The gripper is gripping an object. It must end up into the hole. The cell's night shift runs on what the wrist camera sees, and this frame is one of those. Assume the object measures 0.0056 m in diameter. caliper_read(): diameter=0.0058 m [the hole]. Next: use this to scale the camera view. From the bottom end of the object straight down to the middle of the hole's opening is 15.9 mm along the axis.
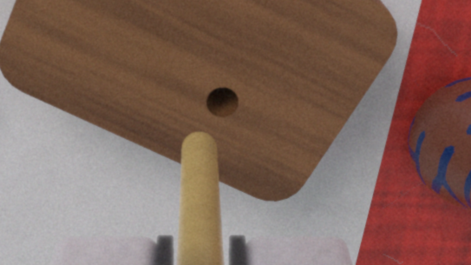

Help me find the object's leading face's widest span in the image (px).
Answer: 35 px

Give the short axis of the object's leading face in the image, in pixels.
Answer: 32 px

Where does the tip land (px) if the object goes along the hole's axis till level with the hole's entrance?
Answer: [199, 108]

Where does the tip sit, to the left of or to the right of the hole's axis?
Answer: left

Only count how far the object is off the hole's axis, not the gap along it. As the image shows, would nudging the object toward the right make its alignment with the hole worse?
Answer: No

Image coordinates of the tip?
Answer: [199, 148]

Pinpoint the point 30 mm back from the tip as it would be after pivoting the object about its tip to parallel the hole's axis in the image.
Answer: [198, 254]

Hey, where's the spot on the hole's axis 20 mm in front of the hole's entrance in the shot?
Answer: [225, 152]

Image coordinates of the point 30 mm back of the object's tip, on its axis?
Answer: [200, 243]

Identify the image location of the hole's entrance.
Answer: [222, 102]

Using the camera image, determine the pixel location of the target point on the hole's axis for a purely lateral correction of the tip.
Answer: [224, 141]

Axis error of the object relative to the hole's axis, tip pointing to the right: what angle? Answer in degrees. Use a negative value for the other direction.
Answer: 0

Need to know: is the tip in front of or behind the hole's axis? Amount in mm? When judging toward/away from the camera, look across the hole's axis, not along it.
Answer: behind, 1.1 mm

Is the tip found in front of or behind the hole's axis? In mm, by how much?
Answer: behind, 1.1 mm

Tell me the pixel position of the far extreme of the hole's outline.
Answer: [222, 117]

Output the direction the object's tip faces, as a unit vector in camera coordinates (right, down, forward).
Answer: [-0.01, -0.46, 0.89]

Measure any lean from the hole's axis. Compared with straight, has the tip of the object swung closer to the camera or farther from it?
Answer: farther

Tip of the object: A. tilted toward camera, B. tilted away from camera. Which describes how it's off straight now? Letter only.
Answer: B

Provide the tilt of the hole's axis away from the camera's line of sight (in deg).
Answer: 23 deg

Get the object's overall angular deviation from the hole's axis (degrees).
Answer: 3 deg
